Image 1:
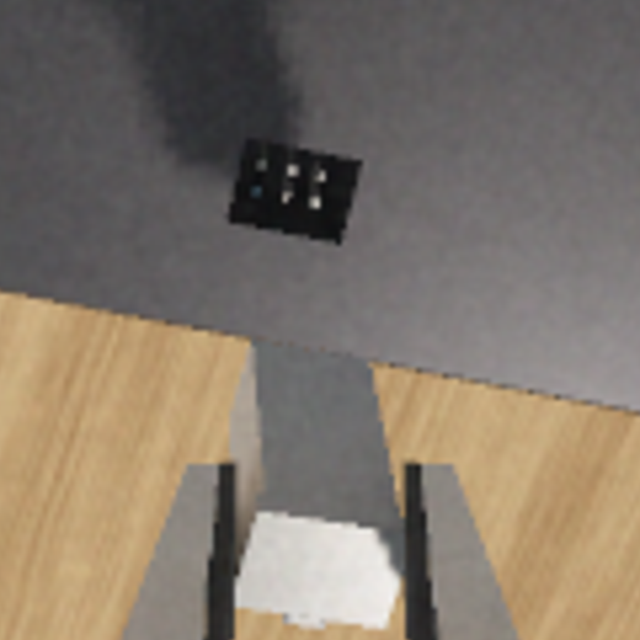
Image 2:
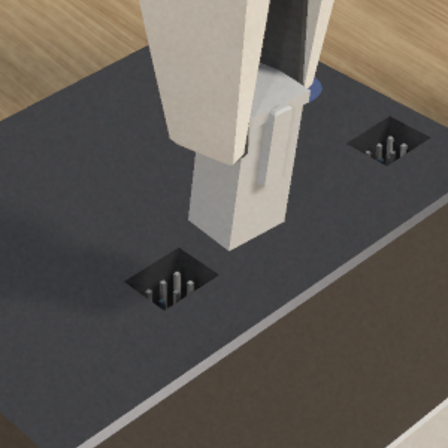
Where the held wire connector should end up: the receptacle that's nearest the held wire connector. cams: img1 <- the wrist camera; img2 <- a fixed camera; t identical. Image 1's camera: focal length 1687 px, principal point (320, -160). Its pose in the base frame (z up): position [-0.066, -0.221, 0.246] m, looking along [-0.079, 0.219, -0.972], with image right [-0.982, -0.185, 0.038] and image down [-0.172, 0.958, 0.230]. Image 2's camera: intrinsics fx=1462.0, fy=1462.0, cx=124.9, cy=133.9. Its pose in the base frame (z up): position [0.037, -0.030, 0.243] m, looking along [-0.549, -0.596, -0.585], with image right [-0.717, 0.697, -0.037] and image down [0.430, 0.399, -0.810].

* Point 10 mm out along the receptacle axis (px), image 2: (170, 228)
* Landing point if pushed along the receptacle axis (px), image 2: (235, 305)

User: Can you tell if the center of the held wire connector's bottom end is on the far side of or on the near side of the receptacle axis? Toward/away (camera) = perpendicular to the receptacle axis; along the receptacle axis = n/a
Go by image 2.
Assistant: Near side

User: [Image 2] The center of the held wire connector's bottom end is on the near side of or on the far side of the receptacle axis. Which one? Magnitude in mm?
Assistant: Near side, 6 mm
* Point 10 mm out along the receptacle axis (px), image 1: (296, 238)
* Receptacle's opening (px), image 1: (294, 191)
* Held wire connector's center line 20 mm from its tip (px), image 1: (318, 542)
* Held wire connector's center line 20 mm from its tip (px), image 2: (251, 108)
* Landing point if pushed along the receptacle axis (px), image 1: (294, 298)

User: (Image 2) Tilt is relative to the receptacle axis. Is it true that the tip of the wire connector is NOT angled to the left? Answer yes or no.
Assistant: no
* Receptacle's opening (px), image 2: (171, 278)

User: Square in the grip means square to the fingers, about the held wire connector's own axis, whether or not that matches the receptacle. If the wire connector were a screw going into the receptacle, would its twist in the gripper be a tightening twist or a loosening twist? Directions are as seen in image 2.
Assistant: It would be a tightening twist of 14.8 degrees.

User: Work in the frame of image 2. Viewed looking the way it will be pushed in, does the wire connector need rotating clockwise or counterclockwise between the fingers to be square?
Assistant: counterclockwise
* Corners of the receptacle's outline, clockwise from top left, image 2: (123, 281), (178, 247), (219, 274), (164, 310)
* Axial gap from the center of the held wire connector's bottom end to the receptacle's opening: 16 mm

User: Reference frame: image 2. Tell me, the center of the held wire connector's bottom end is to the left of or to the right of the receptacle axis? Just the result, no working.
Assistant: Right

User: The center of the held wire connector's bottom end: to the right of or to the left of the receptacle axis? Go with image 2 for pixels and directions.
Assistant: Right
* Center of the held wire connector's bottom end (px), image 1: (298, 386)
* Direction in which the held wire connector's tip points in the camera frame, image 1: [-0.09, -0.31, 0.95]
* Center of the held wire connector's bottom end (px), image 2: (236, 222)
